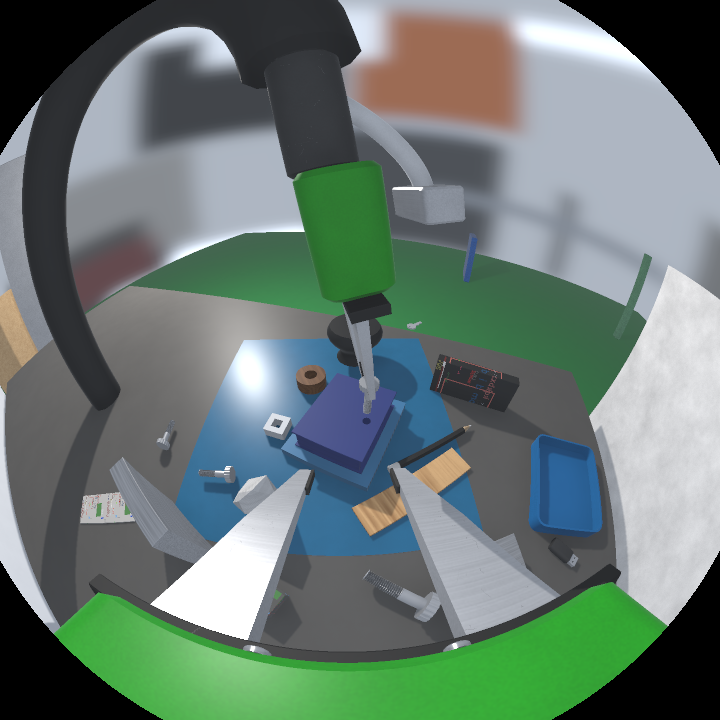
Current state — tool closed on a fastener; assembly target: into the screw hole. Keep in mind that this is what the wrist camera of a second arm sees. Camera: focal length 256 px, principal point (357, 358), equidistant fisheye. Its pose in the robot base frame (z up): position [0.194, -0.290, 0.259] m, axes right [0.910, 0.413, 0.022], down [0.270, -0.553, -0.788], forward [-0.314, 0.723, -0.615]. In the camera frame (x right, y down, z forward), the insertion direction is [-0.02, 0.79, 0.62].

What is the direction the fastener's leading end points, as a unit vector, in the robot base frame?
[0.00, 0.00, -1.00]
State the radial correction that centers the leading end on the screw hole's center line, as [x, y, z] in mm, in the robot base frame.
[0.2, 0.2, 0.0]
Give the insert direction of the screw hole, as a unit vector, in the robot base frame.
[0.00, 0.00, -1.00]
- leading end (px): (367, 411)
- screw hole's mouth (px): (366, 421)
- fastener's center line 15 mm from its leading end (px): (367, 401)
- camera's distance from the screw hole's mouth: 28.1 cm
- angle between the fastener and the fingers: 11°
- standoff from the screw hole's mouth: 17 mm
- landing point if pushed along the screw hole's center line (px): (366, 421)
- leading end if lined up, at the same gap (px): (367, 411)
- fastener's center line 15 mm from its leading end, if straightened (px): (367, 401)
